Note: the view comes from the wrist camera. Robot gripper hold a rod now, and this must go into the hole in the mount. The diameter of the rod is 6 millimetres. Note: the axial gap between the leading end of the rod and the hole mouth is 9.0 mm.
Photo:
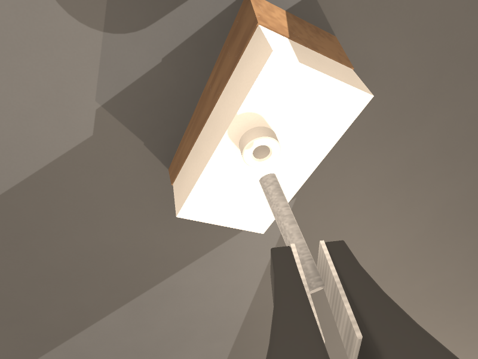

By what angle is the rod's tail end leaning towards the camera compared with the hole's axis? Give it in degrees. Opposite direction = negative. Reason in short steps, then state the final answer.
If it were straight, the rod would be seen about 46° from end-on
It's seen about 65° from end-on
Its tail end leans 65 - 46 = 19° further from the camera, so its tip points nearer to the camera
Final answer: -19
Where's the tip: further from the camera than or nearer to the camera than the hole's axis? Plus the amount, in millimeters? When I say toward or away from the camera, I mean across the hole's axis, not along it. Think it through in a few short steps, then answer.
Tip at [267, 178], hole at [261, 153]
Gap along the axis ≈ 9.0 mm
Pushed straight in, it lands at [261, 161]
Its miss has a component of 7.2 px further from the camera
Scale that way ≈ 2.08 px/mm
Offset = 7.2 / 2.08 = 3.5 mm
Final answer: 3.5 mm further
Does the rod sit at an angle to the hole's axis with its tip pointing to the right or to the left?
left
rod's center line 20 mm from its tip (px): [290, 231]
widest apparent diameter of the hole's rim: 18 px
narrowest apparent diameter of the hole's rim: 13 px
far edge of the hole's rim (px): [264, 159]
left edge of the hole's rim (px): [253, 156]
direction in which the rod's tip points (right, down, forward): [-0.33, -0.83, 0.44]
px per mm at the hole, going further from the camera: 2.1
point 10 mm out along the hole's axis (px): [268, 172]
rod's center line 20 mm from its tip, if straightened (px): [283, 223]
